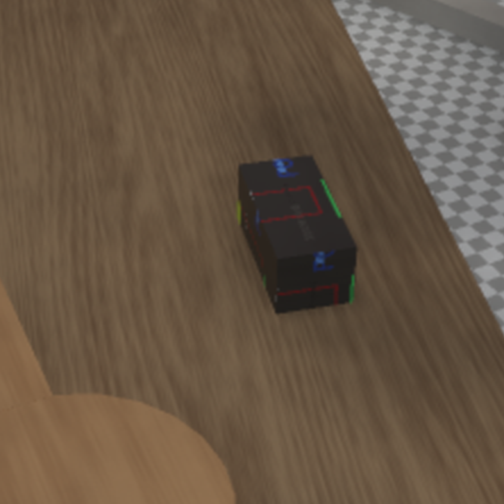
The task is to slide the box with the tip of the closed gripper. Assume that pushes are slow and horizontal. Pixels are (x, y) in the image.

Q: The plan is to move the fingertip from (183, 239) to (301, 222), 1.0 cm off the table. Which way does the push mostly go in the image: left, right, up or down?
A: right

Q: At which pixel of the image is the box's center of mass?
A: (294, 231)

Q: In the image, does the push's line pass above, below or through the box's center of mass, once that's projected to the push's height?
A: Above it

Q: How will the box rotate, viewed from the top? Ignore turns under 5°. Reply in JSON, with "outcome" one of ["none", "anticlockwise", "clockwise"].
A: {"outcome": "clockwise"}
